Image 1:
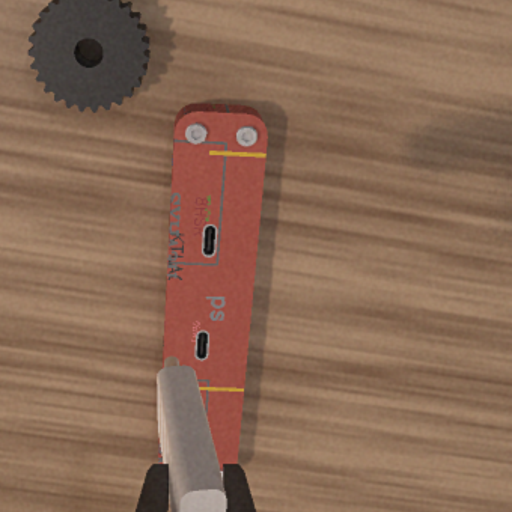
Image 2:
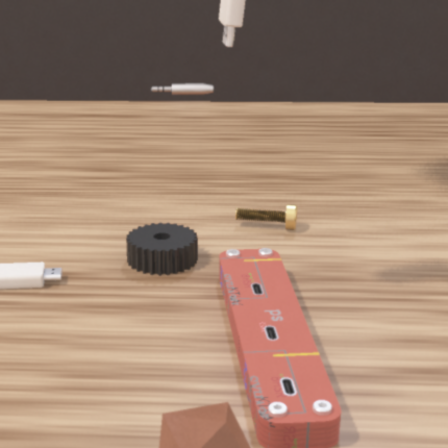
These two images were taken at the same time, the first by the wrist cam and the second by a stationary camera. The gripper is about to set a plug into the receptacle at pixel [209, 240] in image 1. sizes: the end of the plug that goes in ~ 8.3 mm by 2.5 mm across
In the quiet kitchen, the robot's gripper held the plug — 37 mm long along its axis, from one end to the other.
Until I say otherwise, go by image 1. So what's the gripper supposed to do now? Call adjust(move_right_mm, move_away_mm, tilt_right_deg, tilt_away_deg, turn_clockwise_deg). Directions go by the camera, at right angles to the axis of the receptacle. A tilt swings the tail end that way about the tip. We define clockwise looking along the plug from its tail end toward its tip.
adjust(9.5, 11.9, -6, 0, 3)
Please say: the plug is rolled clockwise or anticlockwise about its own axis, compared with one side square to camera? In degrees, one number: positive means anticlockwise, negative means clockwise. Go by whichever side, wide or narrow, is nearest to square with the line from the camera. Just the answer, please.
-9.4
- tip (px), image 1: (171, 377)
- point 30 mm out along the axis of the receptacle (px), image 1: (214, 289)
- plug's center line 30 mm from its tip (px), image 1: (195, 494)
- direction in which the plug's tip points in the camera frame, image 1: [-0.13, -0.37, 0.92]
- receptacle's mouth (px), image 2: (257, 289)
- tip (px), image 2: (227, 44)
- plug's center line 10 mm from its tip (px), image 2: (231, 14)
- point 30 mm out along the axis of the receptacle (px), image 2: (259, 213)
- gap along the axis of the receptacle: 87.2 mm
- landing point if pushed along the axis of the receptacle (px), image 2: (224, 277)
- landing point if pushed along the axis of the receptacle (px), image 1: (171, 201)
